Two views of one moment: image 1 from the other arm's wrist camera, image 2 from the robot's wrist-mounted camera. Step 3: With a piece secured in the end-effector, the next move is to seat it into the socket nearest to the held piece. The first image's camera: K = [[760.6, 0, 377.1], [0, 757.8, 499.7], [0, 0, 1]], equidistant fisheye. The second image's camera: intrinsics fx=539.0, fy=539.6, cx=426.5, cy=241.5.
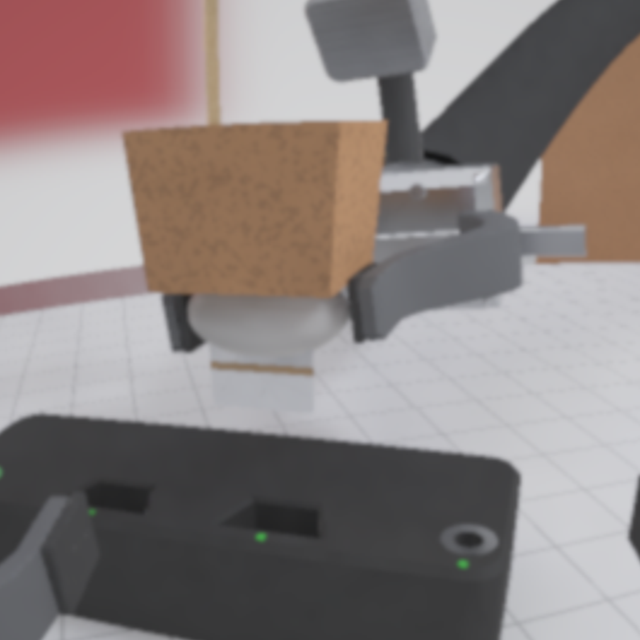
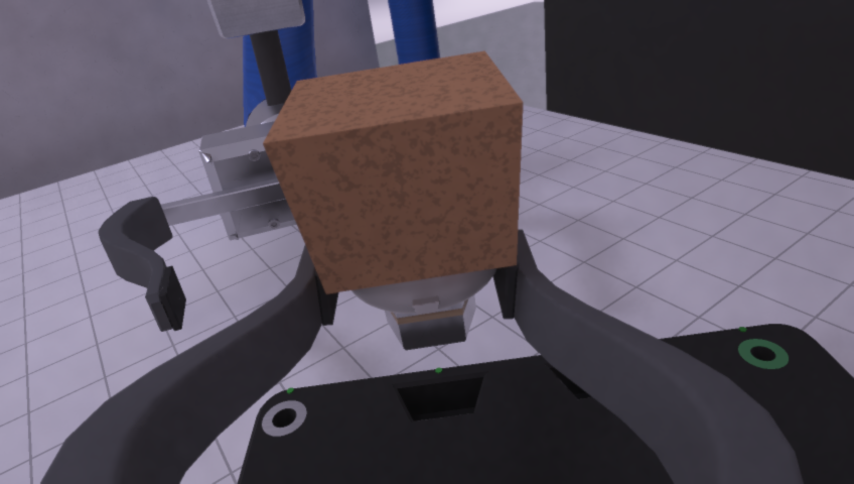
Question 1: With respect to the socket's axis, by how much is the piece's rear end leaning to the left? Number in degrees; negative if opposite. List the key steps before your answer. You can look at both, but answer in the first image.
Tip at (271, 400)
50 mm back along its center line: (263, 172)
If it were straight, that would be at (261, 172)
The difference has a component of 2.4 px to the right
At about 4.98 px/mm, that's 2.4 / 4.98 = 0.5 mm
Its rear end leans asin(0.5 / 50) = 1° that way, so its tip points to the left
=> -1
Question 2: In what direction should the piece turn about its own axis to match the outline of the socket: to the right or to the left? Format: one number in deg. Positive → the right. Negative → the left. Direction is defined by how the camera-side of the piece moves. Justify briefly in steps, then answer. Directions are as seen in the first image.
Across its tip, its midline runs from (227, 397) to (317, 404)
Matched to the socket, that would run from (227, 396) to (316, 404)
So it's rolled about 1° to the right
=> -1
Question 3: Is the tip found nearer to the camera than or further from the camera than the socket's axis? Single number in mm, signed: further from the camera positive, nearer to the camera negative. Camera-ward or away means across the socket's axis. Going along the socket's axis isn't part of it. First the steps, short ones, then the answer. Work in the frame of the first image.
The first image: tip at (271, 400), socket at (276, 515)
The second image: tip at (433, 331), socket at (441, 396)
Let g be the gap along the axis, d the offset away from the first image's camera, and s the offset to the right in the first image
s ≈ 0.5 mm
In the first image it looks 25.4 mm out along the axis: 0.86 g + 0.5 d = 25.4
In the second image it looks 15.6 mm out along the axis: 0.69 g - 0.69 d - 0.23 s = 15.6
Solving: g = 27.0 mm, d = 4.3 mm
=> 4.3
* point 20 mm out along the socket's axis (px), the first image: (271, 437)
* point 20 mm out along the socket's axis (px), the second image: (432, 342)
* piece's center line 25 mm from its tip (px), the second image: (418, 246)
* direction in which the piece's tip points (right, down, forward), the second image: [0.14, 0.84, 0.52]
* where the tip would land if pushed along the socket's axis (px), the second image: (446, 407)
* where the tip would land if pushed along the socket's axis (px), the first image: (278, 506)
